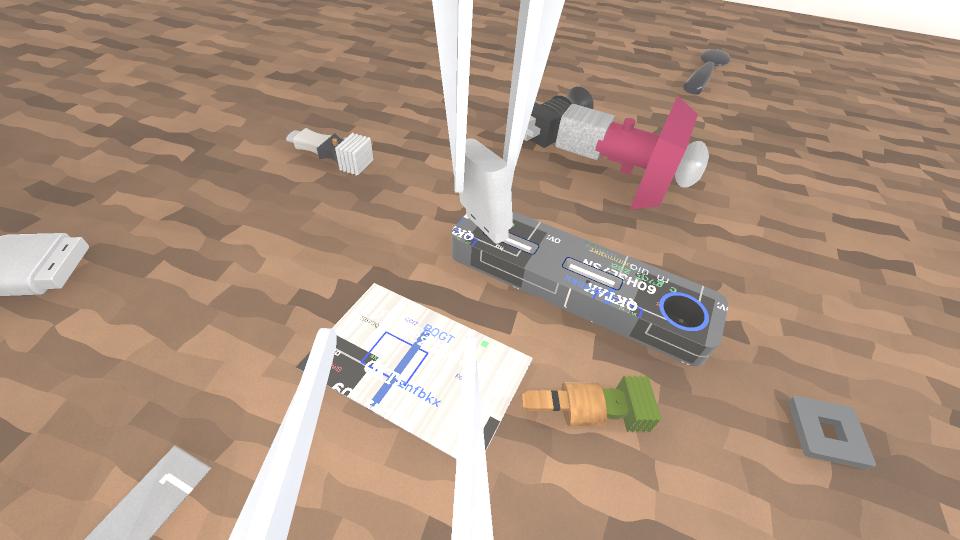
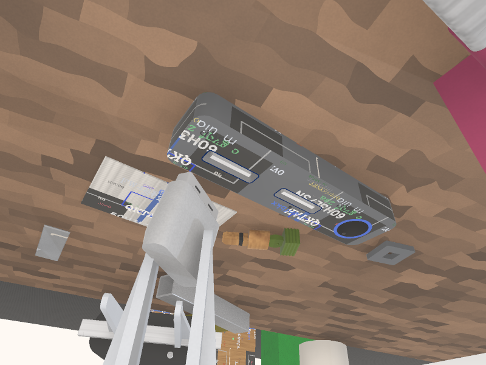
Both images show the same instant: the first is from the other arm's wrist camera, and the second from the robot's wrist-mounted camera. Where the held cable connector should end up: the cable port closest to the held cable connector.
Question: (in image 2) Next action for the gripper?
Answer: Tilt the held cable connector's rear end 8.7 deg right and 3.6 deg to the far side, pivoting on its leading end. Roll it 30.4 deg counterclockwise, as seen from its rear end. Shift the held cable connector 13.1 mm right and 5.9 mm to the near side. Then push it straight in.
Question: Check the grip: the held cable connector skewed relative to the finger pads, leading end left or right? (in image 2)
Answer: Right
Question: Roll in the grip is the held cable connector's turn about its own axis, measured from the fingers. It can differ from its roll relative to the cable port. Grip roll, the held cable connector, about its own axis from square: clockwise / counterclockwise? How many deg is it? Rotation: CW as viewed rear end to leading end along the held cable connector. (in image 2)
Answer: 26.3 deg counterclockwise
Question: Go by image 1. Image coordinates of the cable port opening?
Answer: (510, 239)
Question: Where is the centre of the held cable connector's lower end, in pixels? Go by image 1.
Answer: (486, 226)
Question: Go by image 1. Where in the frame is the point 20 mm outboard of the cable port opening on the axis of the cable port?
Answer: (515, 209)
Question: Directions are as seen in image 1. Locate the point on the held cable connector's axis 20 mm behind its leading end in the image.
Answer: (483, 190)
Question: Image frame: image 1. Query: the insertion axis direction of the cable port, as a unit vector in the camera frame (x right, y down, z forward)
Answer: [-0.06, 0.67, 0.74]
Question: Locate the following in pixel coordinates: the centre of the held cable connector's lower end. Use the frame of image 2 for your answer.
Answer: (199, 194)
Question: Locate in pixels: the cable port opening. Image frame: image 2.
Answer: (231, 167)
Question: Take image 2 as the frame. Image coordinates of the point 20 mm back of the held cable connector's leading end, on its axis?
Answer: (186, 228)
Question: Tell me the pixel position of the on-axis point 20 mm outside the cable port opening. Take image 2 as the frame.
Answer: (228, 201)
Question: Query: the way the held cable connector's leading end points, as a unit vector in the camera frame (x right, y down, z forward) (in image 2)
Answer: [0.18, -0.70, 0.69]
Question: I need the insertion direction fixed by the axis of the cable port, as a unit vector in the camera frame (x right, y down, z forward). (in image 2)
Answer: [0.04, -0.77, 0.64]
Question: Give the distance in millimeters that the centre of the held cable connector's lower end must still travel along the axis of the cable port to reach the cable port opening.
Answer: 13.3 mm
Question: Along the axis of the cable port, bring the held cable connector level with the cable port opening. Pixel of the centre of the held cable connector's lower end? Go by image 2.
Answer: (202, 172)
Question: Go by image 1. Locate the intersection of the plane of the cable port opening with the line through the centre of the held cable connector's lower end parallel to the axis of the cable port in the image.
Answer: (484, 246)
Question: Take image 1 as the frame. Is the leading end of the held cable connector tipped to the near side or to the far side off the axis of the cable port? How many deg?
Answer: 2.7 deg to the near side
